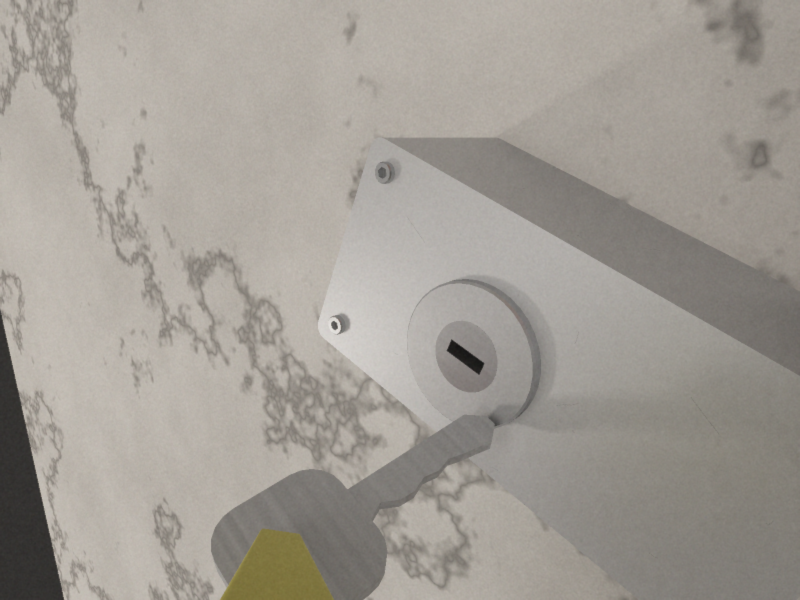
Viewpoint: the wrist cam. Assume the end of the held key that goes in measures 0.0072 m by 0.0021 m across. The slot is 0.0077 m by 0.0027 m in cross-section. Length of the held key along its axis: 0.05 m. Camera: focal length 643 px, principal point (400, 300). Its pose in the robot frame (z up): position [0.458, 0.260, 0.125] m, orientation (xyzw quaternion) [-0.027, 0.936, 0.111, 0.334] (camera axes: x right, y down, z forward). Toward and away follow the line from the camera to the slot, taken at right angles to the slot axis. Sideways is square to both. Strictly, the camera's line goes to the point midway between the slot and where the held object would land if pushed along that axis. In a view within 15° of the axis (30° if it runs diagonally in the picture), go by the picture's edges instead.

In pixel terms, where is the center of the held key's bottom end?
(489, 423)
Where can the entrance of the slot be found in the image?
(465, 356)
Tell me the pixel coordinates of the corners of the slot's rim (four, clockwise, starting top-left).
(451, 338), (484, 363), (479, 375), (446, 350)
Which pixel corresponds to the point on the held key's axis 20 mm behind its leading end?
(400, 483)
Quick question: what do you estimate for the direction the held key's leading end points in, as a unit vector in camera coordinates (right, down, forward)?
[0.78, -0.38, 0.50]
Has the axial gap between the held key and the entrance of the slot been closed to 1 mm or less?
yes
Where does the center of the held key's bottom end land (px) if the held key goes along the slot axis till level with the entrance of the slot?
(491, 422)
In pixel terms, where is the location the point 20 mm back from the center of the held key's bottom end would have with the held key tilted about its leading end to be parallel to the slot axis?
(420, 467)
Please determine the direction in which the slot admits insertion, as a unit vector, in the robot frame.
[0.00, 0.00, -1.00]
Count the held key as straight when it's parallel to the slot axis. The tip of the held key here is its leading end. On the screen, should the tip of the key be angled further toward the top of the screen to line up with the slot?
No
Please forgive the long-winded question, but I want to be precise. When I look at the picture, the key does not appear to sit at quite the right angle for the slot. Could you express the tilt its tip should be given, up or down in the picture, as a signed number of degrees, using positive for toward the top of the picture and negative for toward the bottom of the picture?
-2.9°
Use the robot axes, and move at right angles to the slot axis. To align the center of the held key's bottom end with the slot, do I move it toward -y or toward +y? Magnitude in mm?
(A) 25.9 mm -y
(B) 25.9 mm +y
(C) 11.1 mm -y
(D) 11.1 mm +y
C
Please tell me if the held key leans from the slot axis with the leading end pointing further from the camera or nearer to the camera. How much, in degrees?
20.0° nearer
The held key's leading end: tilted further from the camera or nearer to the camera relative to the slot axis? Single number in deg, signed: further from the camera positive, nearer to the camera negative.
-20.0
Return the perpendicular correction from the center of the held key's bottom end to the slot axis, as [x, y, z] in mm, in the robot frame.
[5.5, -11.1, 0.0]
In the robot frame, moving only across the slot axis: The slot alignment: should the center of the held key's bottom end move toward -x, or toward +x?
+x
